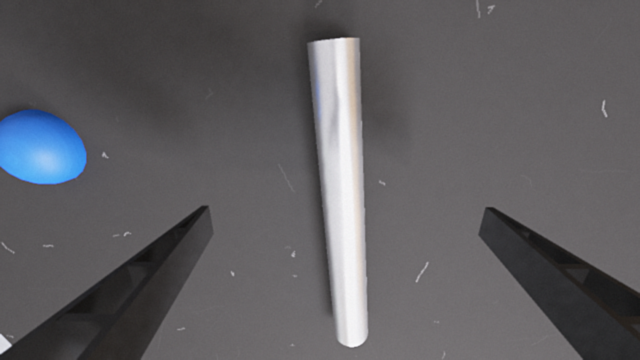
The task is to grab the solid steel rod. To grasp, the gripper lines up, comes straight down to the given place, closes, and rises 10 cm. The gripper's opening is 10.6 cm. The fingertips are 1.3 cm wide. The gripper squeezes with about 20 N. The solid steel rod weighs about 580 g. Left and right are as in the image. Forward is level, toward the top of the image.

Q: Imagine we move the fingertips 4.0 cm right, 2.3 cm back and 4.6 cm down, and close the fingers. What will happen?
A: It's held firmly, and lifts cleanly.

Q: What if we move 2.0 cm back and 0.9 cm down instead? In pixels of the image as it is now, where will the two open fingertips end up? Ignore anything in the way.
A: [225, 247] and [460, 248]

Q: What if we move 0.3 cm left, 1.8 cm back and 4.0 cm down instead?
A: [237, 209] and [431, 210]

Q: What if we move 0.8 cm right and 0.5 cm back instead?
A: [232, 231] and [498, 232]

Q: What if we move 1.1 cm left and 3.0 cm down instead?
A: [211, 187] and [427, 188]

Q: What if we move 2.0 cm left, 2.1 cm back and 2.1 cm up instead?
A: [142, 303] and [441, 304]

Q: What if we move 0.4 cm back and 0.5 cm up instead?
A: [208, 236] and [487, 237]

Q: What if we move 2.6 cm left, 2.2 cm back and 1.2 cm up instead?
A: [142, 286] and [418, 287]
